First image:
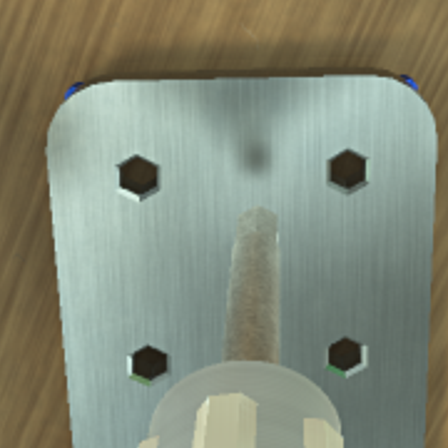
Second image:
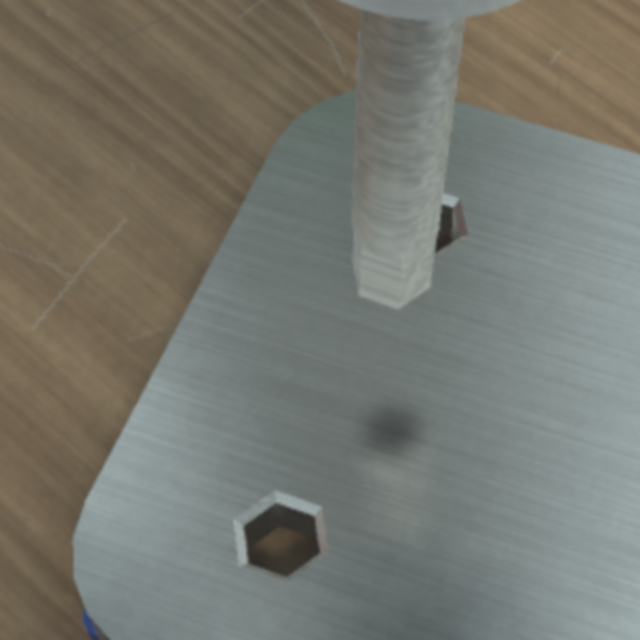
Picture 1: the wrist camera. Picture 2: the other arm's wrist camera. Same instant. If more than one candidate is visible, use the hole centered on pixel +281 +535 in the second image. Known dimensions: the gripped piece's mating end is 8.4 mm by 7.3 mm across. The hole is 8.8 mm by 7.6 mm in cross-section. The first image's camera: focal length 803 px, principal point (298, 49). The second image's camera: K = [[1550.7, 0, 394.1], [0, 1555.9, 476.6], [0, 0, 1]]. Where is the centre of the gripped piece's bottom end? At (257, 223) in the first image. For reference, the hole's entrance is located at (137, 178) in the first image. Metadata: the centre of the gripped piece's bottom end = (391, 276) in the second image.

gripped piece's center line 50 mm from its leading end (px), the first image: (246, 423)
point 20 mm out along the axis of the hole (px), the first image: (123, 223)
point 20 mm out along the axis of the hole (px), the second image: (266, 441)
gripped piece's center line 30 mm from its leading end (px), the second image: (406, 88)
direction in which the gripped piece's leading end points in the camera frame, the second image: [-0.04, 0.41, 0.91]
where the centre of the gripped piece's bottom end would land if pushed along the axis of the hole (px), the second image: (391, 359)
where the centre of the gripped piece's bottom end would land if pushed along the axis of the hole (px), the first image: (256, 188)
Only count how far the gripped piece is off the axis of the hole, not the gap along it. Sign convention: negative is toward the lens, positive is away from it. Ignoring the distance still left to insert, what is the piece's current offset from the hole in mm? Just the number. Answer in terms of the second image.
20.8
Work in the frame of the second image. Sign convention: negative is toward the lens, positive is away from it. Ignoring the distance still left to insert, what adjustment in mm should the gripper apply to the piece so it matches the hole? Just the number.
-20.8
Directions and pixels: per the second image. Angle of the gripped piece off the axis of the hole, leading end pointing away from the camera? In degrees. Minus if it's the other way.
4
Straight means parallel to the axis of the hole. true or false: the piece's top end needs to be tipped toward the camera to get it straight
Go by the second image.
false
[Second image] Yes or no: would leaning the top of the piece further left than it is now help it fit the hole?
yes
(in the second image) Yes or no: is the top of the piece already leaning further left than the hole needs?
no
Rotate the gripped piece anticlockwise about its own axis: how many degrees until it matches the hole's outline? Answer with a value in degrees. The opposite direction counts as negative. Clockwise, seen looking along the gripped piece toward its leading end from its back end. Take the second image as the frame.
0
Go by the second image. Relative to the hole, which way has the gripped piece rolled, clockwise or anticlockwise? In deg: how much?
0°
